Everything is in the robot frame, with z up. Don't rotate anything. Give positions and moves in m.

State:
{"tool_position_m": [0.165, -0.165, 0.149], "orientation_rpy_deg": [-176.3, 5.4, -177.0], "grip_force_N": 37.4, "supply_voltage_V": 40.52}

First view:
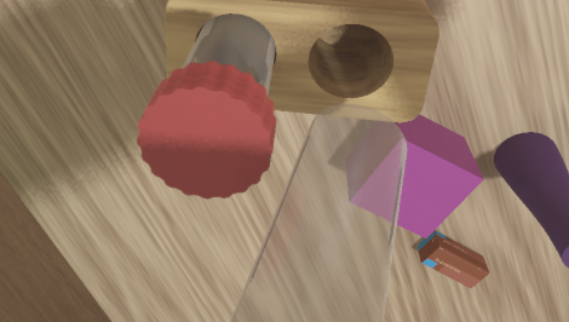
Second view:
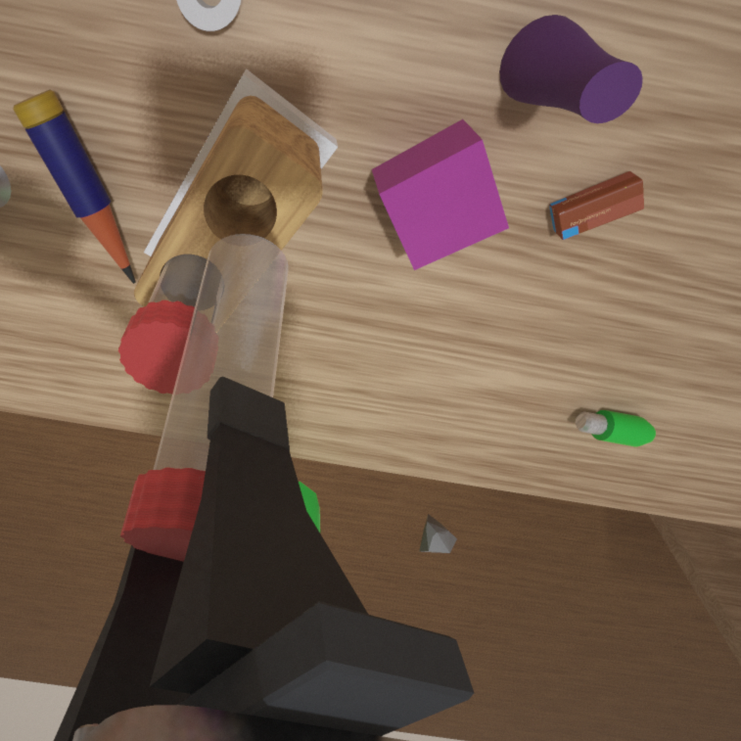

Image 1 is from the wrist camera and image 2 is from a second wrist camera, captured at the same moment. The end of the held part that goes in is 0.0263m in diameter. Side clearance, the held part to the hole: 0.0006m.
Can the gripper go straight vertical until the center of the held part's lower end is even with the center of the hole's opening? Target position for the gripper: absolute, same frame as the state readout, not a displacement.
[0.165, -0.165, 0.116]
